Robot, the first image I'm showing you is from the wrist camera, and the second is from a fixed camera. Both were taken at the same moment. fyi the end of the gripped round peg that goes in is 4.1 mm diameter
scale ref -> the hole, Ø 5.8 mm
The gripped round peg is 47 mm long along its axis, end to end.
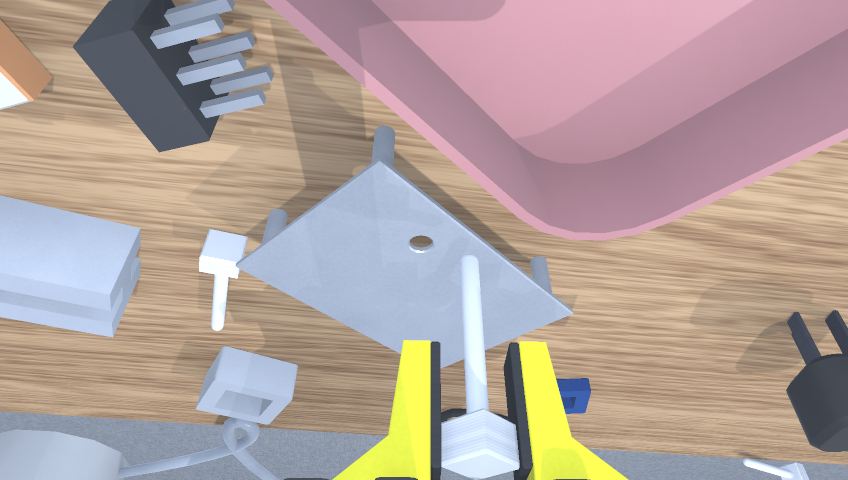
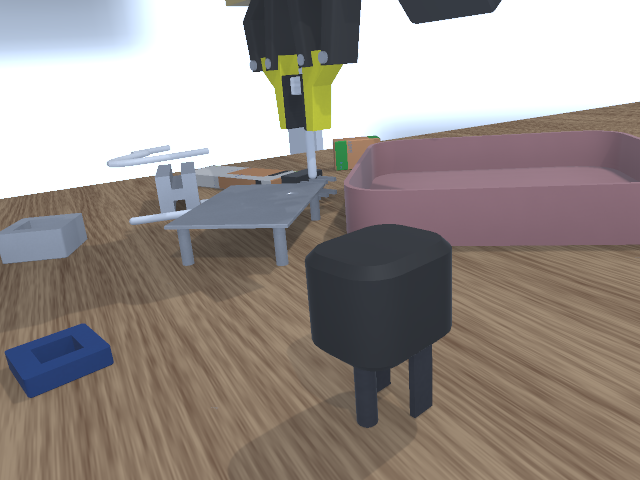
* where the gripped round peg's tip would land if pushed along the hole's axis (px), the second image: (314, 194)
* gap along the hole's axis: 8 mm

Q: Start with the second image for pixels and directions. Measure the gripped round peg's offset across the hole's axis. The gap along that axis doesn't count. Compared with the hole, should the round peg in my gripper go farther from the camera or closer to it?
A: It should go farther from the camera.

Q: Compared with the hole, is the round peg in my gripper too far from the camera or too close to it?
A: It's too close to the camera.
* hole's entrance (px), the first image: (421, 244)
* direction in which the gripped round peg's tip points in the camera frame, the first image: [0.01, -0.76, 0.65]
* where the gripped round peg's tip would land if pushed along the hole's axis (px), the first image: (467, 230)
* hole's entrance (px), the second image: (292, 193)
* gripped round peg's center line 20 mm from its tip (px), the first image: (473, 332)
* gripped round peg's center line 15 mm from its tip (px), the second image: (310, 147)
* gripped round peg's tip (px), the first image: (468, 256)
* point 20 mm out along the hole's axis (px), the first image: (420, 313)

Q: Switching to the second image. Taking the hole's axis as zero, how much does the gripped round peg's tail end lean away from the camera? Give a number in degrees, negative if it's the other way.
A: 0.0
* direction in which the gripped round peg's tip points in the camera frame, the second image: [0.08, 0.95, 0.31]
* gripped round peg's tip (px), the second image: (312, 178)
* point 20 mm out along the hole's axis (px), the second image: (288, 153)
